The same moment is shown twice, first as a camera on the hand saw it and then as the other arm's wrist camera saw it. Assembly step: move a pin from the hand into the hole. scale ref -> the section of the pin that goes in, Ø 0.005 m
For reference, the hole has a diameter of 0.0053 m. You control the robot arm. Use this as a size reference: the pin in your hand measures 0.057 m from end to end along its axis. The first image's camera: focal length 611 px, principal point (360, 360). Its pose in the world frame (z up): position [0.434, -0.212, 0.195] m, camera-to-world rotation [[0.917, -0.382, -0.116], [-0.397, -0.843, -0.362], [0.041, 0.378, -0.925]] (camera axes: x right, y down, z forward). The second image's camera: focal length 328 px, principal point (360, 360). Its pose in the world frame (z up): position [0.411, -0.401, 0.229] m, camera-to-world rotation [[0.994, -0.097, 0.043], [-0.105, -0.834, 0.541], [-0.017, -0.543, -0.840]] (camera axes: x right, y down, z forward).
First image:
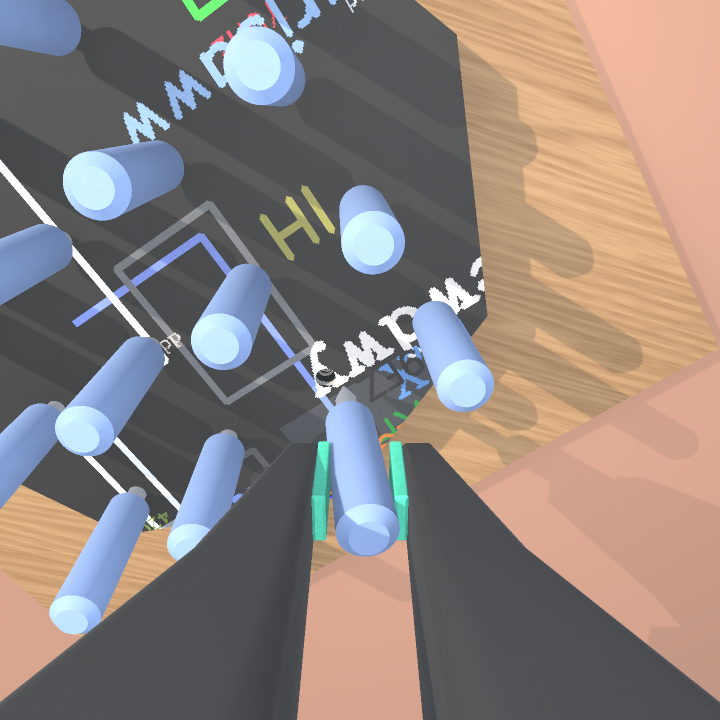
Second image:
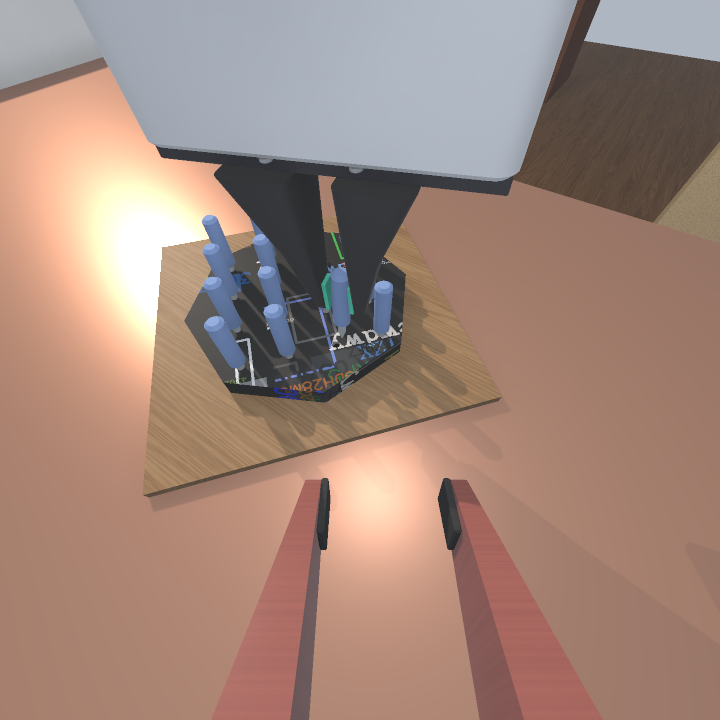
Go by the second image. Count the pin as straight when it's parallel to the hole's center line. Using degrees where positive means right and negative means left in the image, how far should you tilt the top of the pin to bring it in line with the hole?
-3°

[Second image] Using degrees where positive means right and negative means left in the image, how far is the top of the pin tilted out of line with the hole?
3°

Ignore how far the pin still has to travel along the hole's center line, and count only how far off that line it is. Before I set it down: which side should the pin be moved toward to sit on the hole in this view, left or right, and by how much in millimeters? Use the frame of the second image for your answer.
Left, 4.6 millimeters

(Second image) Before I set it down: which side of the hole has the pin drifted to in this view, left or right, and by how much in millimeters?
Right, 4.6 millimeters

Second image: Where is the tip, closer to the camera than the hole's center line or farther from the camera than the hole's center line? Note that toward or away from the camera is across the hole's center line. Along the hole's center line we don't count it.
closer

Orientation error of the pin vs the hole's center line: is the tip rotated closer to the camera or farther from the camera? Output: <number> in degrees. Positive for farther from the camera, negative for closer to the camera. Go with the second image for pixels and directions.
+2

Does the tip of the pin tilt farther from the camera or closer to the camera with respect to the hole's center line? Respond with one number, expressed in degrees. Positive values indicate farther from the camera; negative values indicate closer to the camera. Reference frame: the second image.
+2
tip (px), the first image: (343, 387)
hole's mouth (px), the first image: (325, 377)
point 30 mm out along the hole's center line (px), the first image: (324, 434)
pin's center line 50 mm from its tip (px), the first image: (364, 510)
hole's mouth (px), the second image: (336, 344)
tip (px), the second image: (342, 337)
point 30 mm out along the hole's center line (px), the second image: (332, 315)
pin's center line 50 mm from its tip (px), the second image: (340, 282)
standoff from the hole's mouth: 8.4 mm
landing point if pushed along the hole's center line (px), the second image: (342, 344)
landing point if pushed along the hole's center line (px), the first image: (343, 374)
